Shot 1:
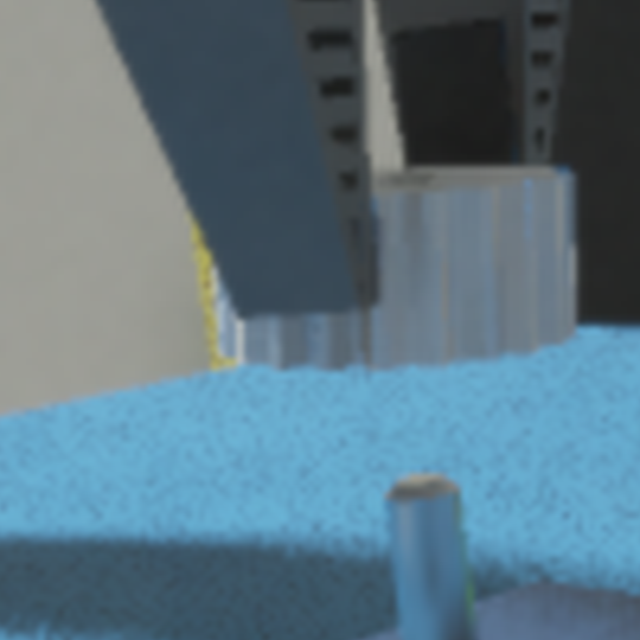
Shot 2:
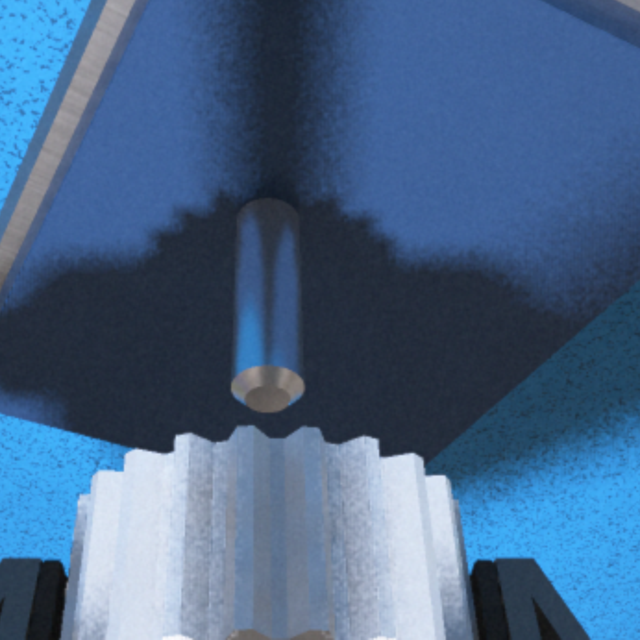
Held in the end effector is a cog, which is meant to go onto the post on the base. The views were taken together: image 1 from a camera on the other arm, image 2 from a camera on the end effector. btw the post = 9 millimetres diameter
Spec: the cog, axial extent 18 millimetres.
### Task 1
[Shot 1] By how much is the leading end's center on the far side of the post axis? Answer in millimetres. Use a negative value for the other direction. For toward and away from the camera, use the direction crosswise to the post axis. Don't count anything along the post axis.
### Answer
0.4
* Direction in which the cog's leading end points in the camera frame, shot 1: [0.06, 0.96, 0.29]
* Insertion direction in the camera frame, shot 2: [0.00, -0.68, 0.73]
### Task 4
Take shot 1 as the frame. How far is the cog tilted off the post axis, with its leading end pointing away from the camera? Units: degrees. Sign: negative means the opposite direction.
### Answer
1
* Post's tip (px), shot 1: [419, 477]
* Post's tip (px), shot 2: [267, 399]
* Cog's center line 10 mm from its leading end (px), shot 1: [392, 253]
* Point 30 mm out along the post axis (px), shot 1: [387, 216]
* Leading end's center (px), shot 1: [397, 341]
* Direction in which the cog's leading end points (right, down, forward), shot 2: [-0.01, -0.74, 0.68]
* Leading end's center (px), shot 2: [268, 519]
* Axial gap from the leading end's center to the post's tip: 15.9 mm
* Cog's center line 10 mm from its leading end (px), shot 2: [268, 614]
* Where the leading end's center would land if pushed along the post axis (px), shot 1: [414, 477]
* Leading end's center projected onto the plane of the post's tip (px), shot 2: [268, 395]
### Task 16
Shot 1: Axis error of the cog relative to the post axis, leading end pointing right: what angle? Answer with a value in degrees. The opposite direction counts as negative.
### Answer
-4
